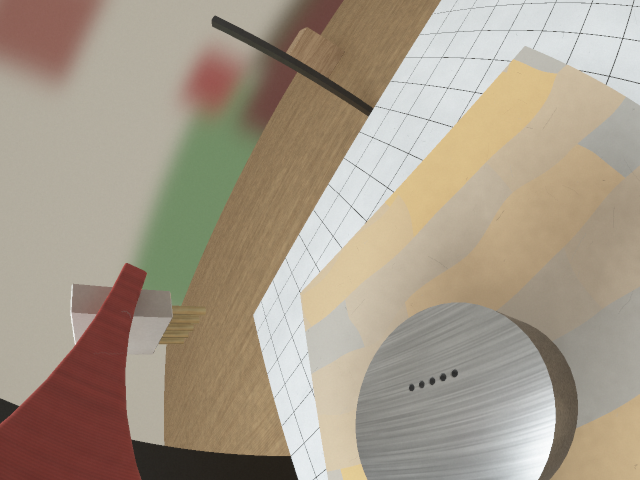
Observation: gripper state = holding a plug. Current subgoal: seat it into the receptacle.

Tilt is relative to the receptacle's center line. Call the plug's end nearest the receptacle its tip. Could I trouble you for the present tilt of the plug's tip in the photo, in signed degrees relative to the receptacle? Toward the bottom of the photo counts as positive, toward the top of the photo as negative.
-15°
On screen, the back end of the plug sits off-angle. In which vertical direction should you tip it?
Up
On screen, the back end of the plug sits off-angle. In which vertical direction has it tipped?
Down
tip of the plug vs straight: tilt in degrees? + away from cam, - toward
+6°
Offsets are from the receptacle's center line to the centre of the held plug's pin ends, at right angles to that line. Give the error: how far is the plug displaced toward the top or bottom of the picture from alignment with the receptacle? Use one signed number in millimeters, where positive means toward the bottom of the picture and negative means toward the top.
-4.0 mm
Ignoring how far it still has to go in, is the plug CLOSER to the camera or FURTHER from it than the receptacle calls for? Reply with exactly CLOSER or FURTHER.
FURTHER
